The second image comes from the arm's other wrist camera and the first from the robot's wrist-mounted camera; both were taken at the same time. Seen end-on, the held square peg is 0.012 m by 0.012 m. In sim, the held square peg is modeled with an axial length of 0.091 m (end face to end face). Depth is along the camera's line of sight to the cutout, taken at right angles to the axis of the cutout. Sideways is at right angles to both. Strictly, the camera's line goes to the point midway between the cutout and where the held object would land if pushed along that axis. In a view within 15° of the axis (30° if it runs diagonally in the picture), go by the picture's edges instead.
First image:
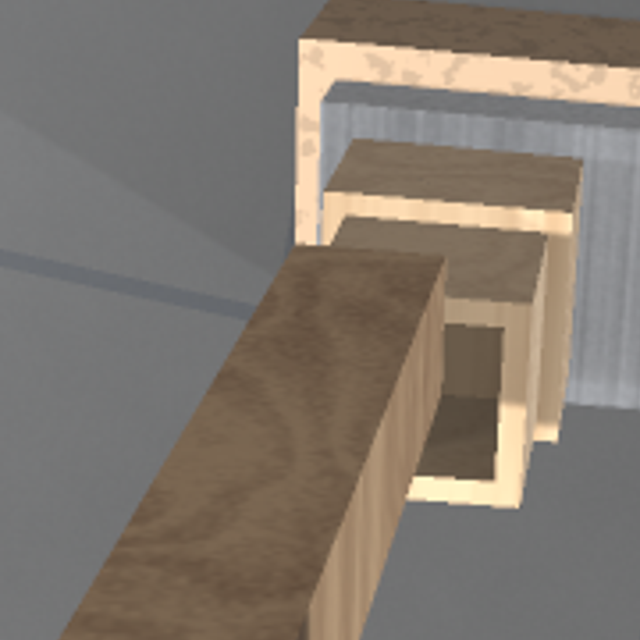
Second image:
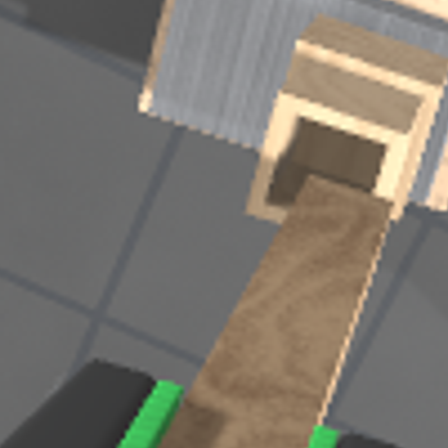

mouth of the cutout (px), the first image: (416, 399)
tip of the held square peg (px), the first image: (369, 320)
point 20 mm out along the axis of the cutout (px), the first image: (383, 495)
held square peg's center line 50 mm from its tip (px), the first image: (246, 591)
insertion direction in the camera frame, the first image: [-0.02, -0.37, 0.93]
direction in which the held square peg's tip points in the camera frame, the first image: [-0.01, -0.38, 0.93]
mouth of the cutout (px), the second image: (325, 174)
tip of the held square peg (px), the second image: (340, 227)
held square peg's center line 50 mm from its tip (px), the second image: (267, 394)
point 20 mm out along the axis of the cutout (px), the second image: (297, 225)
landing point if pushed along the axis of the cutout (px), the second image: (341, 226)
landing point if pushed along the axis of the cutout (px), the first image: (369, 319)
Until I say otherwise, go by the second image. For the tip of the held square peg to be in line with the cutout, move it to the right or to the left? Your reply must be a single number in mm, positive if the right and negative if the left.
-5
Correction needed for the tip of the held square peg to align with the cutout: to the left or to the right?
left
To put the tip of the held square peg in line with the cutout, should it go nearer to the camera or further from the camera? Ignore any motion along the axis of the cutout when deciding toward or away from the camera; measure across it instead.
nearer
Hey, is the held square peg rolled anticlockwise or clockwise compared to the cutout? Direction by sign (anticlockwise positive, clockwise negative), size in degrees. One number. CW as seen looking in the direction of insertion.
1
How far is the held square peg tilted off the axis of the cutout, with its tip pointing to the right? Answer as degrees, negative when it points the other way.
-1
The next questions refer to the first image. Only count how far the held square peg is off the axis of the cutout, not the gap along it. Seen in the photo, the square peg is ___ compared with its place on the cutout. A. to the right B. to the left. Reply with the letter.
B
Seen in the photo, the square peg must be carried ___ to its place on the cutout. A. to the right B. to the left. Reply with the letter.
A
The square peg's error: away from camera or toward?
Toward the camera.
